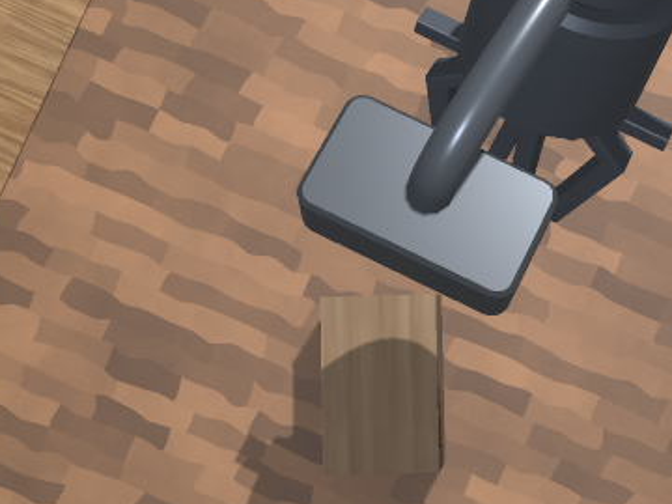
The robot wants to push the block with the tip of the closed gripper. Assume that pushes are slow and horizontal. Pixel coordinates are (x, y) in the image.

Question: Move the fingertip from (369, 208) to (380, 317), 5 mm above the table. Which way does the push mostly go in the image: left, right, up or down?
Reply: down

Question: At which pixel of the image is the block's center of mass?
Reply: (384, 381)

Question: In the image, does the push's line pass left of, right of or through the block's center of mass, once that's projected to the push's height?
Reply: Through it

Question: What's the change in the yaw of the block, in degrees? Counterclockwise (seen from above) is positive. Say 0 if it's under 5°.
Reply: 0
